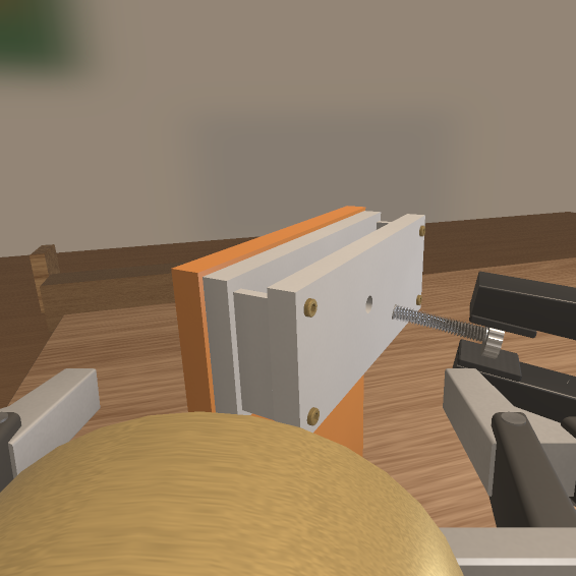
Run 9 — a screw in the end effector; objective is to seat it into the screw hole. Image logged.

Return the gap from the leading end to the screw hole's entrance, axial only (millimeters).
7.7 mm
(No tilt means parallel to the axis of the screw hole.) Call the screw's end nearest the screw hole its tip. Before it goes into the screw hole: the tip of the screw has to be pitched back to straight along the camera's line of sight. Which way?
Away from the lens
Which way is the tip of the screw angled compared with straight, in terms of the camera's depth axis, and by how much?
Toward the camera, 13°
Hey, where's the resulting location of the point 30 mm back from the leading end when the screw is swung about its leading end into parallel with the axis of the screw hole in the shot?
(497, 329)
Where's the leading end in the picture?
(393, 311)
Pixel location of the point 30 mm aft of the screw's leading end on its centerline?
(495, 337)
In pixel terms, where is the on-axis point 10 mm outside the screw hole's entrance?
(400, 309)
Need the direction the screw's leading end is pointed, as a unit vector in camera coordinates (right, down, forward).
[-0.94, -0.23, 0.25]
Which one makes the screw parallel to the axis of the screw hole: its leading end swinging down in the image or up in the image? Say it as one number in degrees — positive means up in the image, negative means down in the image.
-5
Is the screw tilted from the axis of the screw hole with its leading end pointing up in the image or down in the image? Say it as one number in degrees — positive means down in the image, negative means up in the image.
-5
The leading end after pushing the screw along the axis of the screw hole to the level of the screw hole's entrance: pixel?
(370, 307)
